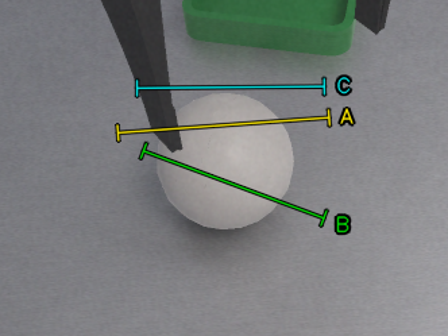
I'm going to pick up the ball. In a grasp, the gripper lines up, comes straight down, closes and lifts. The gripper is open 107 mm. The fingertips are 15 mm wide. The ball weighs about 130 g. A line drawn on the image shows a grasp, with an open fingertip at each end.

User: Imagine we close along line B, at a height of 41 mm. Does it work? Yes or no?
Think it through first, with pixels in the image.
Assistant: Open fingertips: (143, 150) and (323, 218)
Way in: clear.
The fingers overlap it by 32 mm from their tips.
Width at the pads: 69 mm
Once gripped, the pads press on it about 20° from head-on.
Weight: about 130 g
Center of mass: (225, 161), 15 mm horizontally from the middle of where it's gripped
The pads can hold that.
Answer: Yes
